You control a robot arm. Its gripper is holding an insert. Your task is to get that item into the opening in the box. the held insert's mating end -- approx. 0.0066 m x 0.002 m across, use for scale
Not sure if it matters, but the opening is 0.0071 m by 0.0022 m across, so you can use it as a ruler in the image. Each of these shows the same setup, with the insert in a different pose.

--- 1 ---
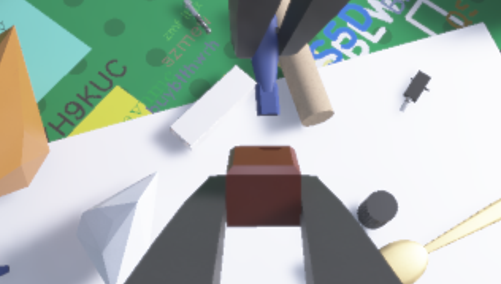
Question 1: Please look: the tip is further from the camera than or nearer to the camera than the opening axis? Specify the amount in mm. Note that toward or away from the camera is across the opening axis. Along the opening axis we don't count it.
Further, 1.6 mm
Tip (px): (269, 114)
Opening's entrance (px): (270, 148)

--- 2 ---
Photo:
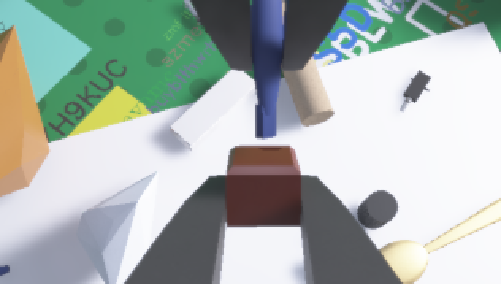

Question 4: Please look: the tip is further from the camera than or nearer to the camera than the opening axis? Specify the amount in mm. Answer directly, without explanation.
Nearer, 4.0 mm
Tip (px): (267, 137)
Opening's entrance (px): (270, 148)
